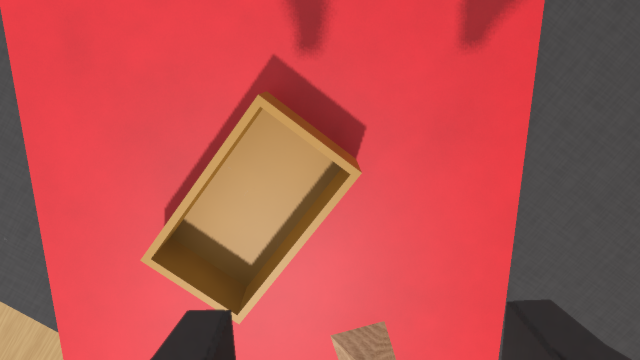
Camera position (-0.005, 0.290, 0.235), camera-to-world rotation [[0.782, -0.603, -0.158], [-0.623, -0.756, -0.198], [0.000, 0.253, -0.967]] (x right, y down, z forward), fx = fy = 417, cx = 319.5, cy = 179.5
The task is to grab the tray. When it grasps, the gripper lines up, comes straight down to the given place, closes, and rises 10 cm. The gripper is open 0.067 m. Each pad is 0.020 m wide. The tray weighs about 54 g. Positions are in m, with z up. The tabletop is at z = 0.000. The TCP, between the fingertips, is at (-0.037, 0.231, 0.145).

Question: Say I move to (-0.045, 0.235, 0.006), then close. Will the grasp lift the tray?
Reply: Yes.

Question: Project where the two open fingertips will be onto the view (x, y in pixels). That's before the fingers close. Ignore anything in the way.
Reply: (267, 194) and (384, 190)

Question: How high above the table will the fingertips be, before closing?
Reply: 0.006 m
